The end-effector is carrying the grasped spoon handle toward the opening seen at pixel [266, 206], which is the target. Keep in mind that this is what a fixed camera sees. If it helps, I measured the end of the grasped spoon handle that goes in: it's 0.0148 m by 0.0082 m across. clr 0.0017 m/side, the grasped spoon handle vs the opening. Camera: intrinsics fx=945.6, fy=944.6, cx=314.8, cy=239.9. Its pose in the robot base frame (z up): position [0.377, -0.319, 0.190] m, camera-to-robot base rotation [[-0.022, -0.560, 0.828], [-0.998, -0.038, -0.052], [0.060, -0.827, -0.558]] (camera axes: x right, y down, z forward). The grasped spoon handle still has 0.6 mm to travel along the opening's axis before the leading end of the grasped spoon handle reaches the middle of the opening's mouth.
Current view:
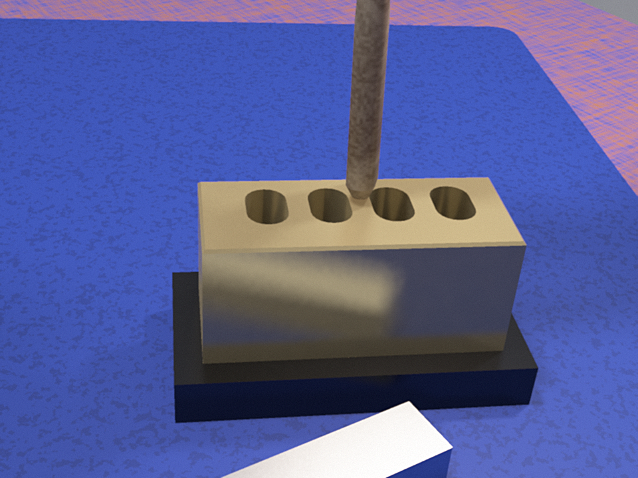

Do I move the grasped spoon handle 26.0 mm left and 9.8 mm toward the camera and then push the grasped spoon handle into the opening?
Not yet. Tilt the grasped spoon handle's back end 6° toward the camera, pivoting on its lower end. Roll it 19° counterclockwise, as seen from its back end. Then make that move, and slide it straight in.
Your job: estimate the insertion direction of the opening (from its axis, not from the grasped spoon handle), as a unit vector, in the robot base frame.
[0.00, 0.00, -1.00]
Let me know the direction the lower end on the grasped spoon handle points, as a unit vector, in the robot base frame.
[-0.10, -0.02, -0.99]
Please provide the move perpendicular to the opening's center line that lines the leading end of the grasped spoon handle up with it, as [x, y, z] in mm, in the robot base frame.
[-8.2, 26.6, 0.0]
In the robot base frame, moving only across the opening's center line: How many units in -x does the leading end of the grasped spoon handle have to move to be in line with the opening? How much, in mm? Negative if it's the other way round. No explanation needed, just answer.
8.2
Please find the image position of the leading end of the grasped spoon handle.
(361, 192)
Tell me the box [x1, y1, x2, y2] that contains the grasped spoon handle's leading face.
[351, 186, 370, 199]
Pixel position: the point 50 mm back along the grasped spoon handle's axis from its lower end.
(372, 17)
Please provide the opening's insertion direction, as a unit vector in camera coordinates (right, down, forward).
[-0.06, 0.83, 0.56]
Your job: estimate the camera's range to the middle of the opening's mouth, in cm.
26.0 cm
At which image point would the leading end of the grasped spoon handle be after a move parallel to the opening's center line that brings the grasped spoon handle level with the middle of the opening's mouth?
(361, 194)
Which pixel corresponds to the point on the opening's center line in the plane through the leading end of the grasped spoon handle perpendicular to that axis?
(266, 204)
